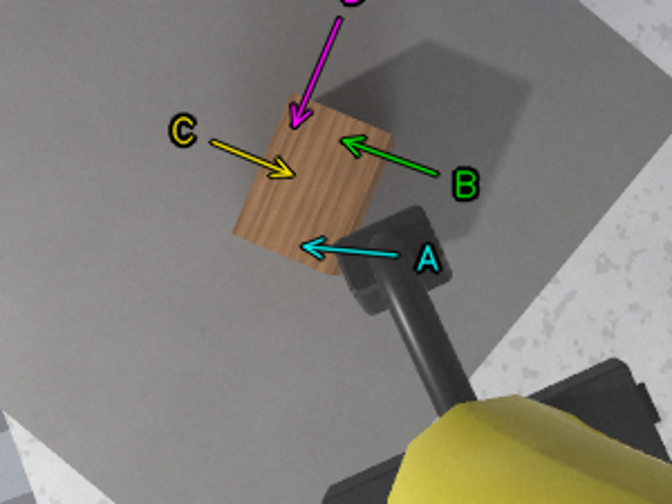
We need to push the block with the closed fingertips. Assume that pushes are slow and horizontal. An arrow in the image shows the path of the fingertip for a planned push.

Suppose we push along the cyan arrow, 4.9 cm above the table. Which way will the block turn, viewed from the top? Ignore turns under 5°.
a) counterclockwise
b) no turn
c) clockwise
c
